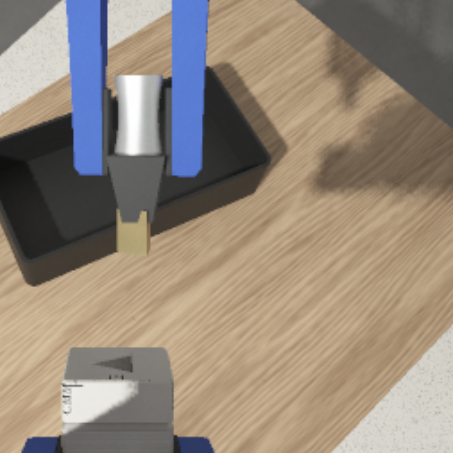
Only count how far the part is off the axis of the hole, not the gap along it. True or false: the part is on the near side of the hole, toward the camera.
False

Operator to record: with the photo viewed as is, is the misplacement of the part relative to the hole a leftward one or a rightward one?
Rightward

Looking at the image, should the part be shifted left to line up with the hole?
Yes
